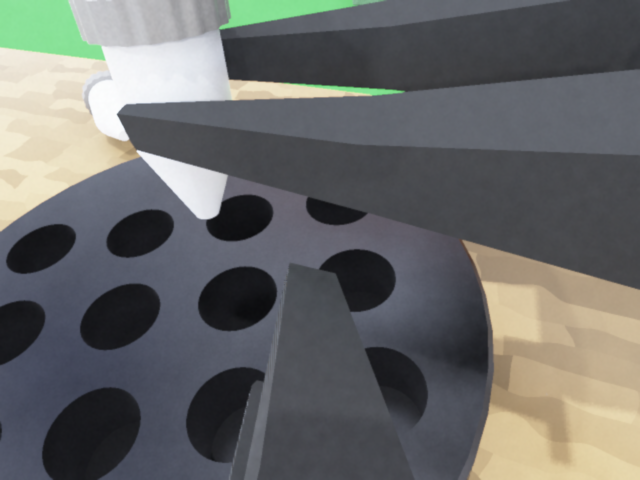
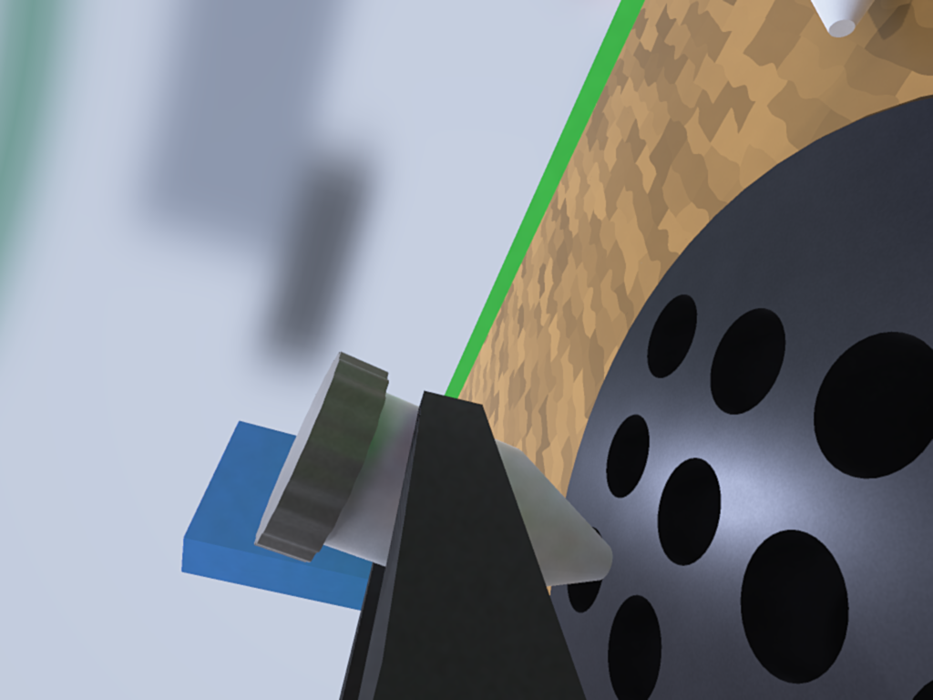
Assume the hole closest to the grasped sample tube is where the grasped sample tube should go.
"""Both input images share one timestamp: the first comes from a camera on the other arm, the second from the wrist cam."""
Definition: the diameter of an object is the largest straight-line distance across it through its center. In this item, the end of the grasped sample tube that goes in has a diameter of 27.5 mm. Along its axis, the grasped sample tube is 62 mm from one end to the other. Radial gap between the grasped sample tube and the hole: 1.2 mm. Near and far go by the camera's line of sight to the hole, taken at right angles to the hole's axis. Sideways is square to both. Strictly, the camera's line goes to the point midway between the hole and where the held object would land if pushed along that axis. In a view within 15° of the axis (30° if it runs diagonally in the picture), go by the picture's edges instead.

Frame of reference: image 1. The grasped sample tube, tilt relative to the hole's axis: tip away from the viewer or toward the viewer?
toward
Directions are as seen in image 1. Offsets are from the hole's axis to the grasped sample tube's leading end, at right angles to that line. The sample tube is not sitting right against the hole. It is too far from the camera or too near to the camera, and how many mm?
Too near to the camera, by 0.9 mm.
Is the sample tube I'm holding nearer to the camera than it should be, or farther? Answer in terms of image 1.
It's nearer than it should be.
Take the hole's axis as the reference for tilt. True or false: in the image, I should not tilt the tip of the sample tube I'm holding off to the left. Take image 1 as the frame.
True
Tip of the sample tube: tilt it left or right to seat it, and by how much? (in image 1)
Right by 6°
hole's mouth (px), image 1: [237, 296]
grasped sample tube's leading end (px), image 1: [207, 212]
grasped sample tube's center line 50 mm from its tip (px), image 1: [162, 40]
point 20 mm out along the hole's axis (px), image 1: [223, 261]
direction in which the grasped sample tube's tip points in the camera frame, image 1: [0.07, 0.79, 0.60]
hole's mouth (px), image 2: [788, 602]
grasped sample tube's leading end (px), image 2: [601, 561]
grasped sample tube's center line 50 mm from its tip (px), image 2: [363, 469]
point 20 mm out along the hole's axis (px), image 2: [704, 581]
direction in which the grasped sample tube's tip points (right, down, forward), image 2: [0.88, 0.41, 0.24]
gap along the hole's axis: 43.0 mm
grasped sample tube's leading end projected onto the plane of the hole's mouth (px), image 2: [791, 608]
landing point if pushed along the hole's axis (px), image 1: [240, 297]
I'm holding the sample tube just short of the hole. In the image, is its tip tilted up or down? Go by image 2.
Down
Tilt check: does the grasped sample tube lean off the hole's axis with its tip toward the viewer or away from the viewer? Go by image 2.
away
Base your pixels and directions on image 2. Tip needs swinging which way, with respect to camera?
Toward the camera.
